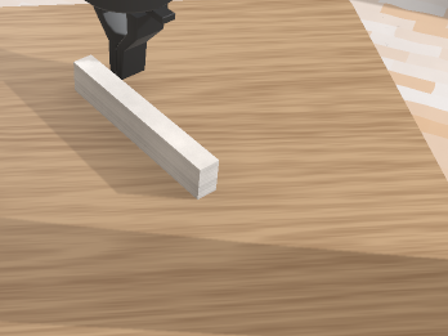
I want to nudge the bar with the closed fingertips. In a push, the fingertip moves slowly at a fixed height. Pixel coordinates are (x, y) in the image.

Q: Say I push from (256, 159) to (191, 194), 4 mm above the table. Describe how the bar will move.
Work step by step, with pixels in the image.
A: In the image, it goes mostly left.
The center of mass is at (140, 122). Projected to the push's height, it's at (140, 132).
The push's line passes below the center of mass.
Pushing left, below the center of mass, turns it clockwise.
Answer: It slides, and turns clockwise by about 20° (seen from above).
